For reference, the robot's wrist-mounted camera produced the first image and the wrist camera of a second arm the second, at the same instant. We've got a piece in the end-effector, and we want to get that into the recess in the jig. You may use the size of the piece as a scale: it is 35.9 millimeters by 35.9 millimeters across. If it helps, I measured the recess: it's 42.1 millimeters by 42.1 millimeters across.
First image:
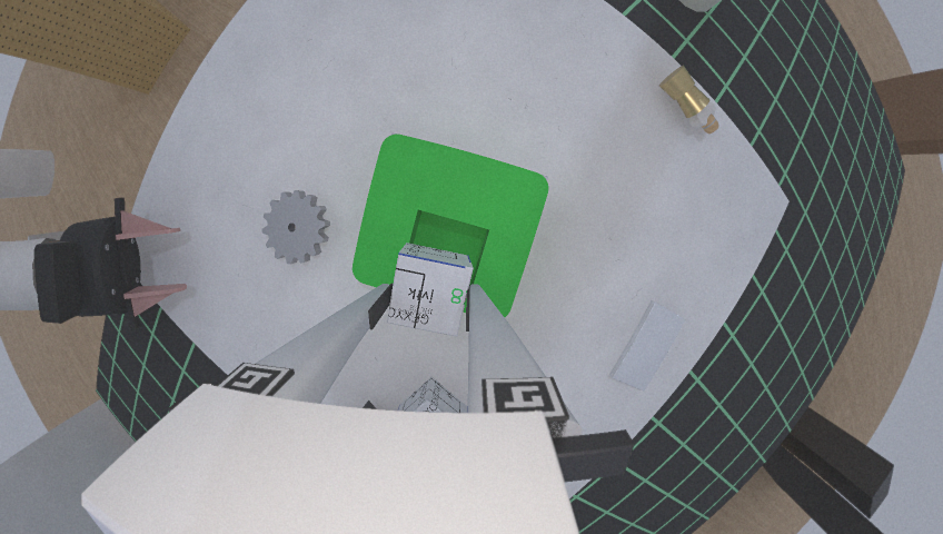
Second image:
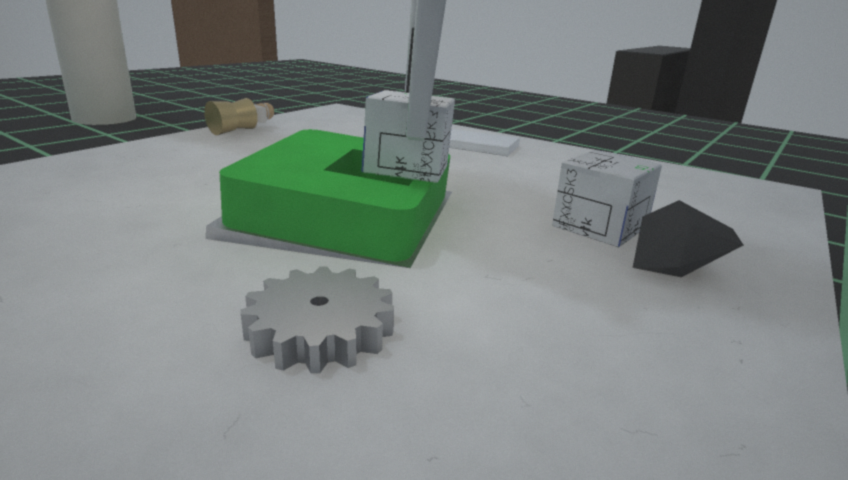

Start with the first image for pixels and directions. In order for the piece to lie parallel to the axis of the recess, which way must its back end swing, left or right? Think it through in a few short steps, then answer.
Leading end at (431, 279)
30 mm back along its center line: (429, 293)
If it were straight, that would be at (424, 294)
The difference has a component of 4.4 px right
At about 2.01 px/mm, that's 4.4 / 2.01 = 2.2 mm
Its back end leans asin(2.2 / 30) = 4° that way, so its leading end points left
So: Left

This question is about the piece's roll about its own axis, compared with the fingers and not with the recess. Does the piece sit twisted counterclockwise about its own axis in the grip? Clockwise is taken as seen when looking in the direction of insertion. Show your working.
Across its leading end, its midline runs from (402, 273) to (460, 284)
Square in the fingers, that would run from (401, 279) to (461, 278)
So it's rolled about 13° clockwise
So: No

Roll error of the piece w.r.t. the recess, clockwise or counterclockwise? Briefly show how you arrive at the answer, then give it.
Across its leading end, its midline runs from (402, 273) to (460, 284)
Matched to the recess, that would run from (402, 271) to (460, 286)
So it's rolled about 3° counterclockwise
So: Counterclockwise

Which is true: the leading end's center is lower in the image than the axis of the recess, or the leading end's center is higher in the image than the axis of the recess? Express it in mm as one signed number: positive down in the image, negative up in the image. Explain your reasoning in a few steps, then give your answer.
Leading end at (431, 279), recess at (443, 254)
Gap along the axis ≈ 1.8 mm
Pushed straight in, it lands at (431, 278)
Its miss has a component of 23.4 px down in the image
Scale that way ≈ 1.7 px/mm
Offset = 23.4 / 1.7 = 13.8 mm
So: 13.8
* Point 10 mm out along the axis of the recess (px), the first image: (442, 258)
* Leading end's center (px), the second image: (406, 169)
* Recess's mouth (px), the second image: (378, 165)
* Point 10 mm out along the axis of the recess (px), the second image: (380, 146)
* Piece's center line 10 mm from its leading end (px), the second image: (408, 149)
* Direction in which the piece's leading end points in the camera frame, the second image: [-0.10, 0.93, 0.36]
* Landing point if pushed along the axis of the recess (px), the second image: (406, 172)

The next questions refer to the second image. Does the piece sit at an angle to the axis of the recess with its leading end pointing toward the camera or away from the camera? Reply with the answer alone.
Toward
